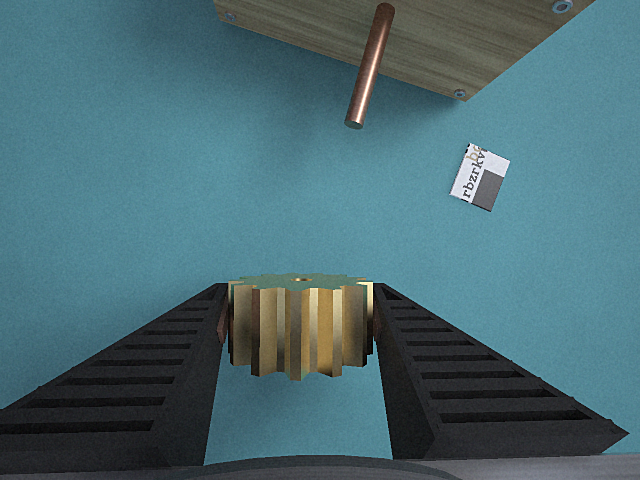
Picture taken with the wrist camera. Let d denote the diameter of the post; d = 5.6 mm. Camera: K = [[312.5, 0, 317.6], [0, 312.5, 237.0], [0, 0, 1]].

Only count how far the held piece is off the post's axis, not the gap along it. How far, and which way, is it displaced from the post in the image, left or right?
2 mm left
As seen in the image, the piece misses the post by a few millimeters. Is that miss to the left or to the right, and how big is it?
To the left, 2 mm
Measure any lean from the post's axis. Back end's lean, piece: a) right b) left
a
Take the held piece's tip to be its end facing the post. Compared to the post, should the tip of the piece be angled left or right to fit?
Right.
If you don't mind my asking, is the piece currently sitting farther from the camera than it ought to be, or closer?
closer
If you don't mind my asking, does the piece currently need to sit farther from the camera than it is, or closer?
farther
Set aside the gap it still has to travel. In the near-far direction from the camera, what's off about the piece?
It's too near the camera.
